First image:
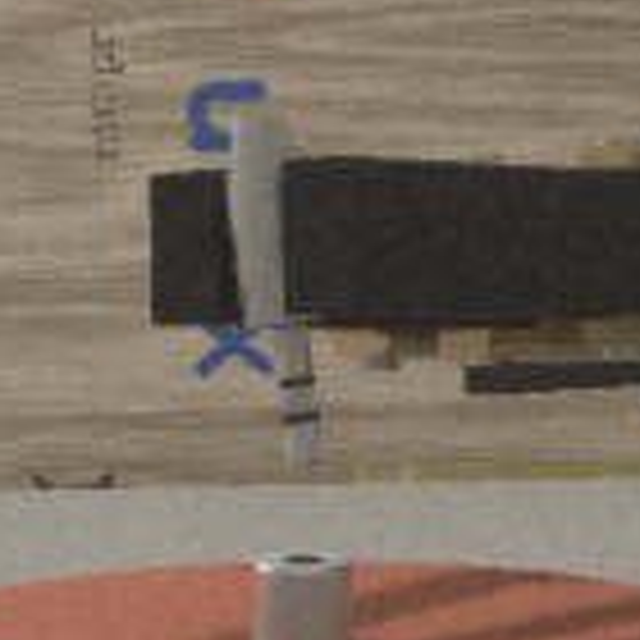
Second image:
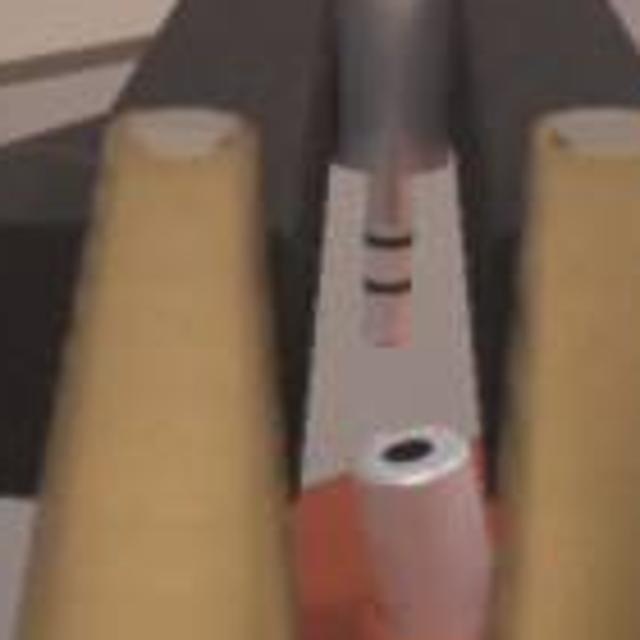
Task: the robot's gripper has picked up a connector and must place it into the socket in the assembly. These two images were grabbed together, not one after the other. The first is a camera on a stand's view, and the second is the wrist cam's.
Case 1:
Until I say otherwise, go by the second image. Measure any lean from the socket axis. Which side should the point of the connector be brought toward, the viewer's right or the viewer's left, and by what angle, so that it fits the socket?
The viewer's right, 12°
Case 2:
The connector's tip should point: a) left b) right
b
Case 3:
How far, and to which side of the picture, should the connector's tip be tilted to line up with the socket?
12° to the right
